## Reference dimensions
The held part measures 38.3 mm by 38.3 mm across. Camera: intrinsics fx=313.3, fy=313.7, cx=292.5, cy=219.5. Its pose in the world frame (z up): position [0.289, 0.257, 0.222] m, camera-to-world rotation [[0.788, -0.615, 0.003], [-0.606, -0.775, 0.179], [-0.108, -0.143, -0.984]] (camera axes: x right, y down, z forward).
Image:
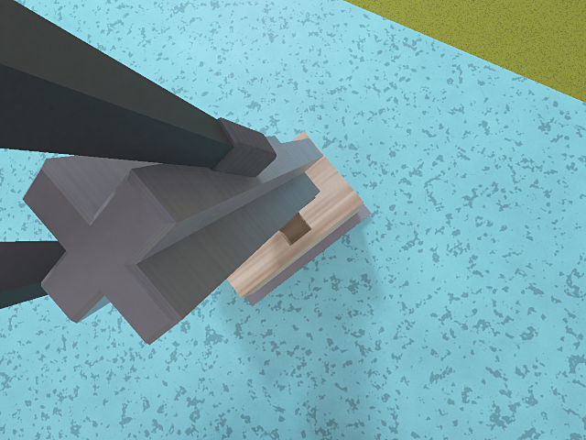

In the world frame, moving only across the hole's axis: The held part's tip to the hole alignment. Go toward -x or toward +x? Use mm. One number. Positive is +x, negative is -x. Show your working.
Move to the right ≈ -9.2 mm, along [0.79, -0.61, 0.00]
Move toward the bottom of the picture ≈ 17.9 mm, along [-0.61, -0.79, 0.00]
x: -9.2 × 0.79 + 17.9 × -0.61 = -18.2 mm
So: -18.2
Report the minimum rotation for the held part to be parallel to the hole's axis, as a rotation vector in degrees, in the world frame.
[-12, 24, 0]
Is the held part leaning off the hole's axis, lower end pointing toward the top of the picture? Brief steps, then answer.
Lower end at (290, 170)
50 mm back along its center line: (253, 187)
If it were straight, that would be at (275, 131)
The difference has a component of 50.1 px toward the bottom of the picture
At about 2.45 px/mm, that's 50.1 / 2.45 = 20.4 mm
Its tail end leans asin(20.4 / 50) = 24° that way, so its lower end points toward the top of the picture
So: Yes
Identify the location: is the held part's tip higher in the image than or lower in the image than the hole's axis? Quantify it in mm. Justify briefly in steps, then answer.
Lower end at (290, 170), hole at (279, 209)
Gap along the axis ≈ 20.1 mm
Pushed straight in, it lands at (294, 180)
Its miss has a component of 29.0 px toward the top of the picture
Scale that way ≈ 1.62 px/mm
Offset = 29.0 / 1.62 = 17.9 mm
So: Higher, 17.9 mm
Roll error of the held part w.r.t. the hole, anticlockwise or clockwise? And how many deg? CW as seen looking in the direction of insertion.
Clockwise, 1 deg
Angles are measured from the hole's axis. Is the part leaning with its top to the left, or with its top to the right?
Top to the left
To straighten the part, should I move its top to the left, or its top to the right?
Top to the right
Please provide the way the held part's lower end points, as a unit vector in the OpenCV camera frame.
[0.29, -0.28, 0.91]
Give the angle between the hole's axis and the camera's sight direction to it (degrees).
13 deg
